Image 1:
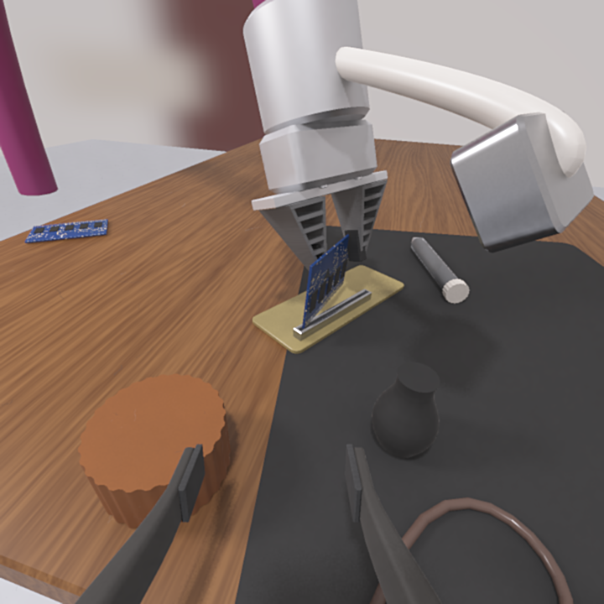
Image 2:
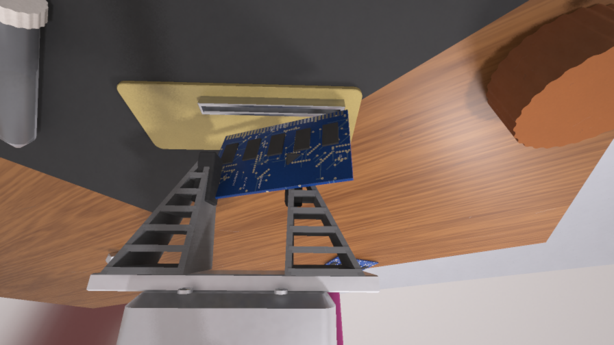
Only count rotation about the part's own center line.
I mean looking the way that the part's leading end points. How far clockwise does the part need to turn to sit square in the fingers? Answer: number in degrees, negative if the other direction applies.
+19
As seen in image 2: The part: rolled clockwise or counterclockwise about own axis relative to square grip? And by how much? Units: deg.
19° counterclockwise
